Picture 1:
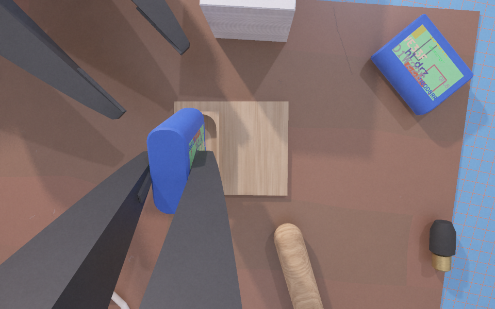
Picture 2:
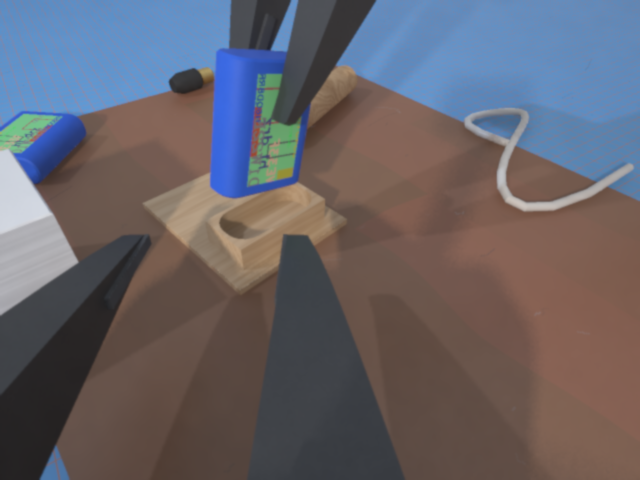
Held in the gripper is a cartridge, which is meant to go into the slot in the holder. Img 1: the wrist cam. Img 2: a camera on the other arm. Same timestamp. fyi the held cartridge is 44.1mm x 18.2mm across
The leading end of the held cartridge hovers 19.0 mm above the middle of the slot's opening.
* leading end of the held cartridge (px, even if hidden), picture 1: [191, 141]
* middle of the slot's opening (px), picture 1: [199, 149]
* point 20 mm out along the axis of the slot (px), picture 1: [193, 150]
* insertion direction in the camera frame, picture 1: [0.03, -0.07, 1.00]
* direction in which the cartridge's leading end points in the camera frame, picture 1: [0.00, -0.32, 0.95]
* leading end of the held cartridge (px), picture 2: [256, 183]
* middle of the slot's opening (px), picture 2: [267, 209]
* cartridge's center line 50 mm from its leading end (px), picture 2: [269, 68]
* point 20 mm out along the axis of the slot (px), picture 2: [264, 175]
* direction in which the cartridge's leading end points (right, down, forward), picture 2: [-0.18, 0.84, 0.51]
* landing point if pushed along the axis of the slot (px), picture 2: [259, 216]
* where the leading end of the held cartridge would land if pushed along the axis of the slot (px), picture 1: [197, 140]

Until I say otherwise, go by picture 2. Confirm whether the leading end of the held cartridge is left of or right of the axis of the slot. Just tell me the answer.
left

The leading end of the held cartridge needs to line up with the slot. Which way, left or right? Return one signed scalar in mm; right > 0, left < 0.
4

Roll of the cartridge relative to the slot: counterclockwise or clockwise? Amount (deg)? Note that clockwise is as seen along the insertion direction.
0.0 degrees

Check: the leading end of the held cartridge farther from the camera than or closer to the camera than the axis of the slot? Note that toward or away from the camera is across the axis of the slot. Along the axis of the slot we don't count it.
closer

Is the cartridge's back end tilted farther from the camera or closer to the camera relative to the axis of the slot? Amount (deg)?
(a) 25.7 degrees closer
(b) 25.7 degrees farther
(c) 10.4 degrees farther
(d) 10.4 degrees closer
c

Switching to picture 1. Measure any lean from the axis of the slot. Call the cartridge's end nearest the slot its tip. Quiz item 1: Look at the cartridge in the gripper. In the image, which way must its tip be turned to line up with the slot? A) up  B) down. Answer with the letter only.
B

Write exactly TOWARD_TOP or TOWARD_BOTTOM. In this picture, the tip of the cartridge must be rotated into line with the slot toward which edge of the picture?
TOWARD_BOTTOM
